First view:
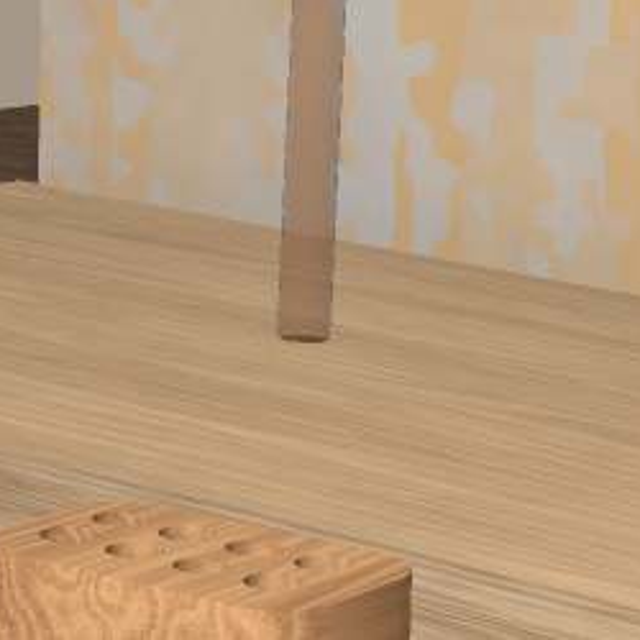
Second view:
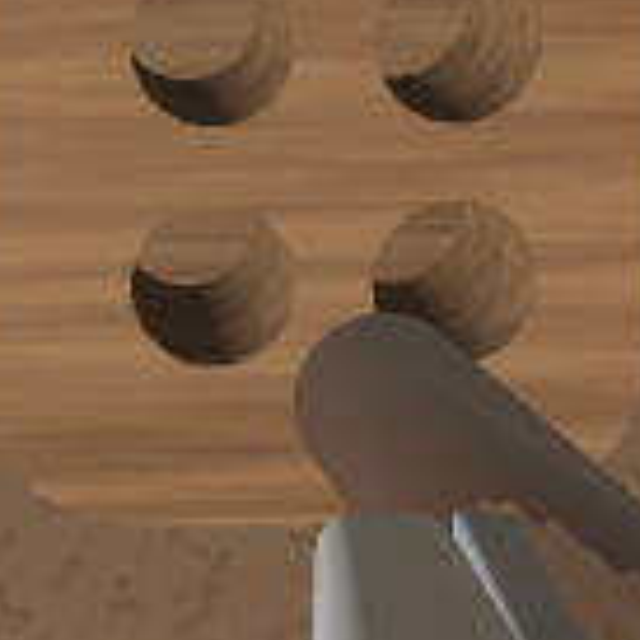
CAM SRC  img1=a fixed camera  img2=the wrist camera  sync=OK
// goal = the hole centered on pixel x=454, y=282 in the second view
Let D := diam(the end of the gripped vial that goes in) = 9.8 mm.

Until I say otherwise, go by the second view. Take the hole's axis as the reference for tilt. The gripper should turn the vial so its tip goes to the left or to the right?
So the tip goes to the right.
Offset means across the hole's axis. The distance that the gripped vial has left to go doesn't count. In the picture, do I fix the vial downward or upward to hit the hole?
Fix it upward in the picture.
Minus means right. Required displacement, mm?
-9.1 mm
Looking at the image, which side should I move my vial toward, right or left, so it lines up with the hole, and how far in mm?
Right, 9.1 mm
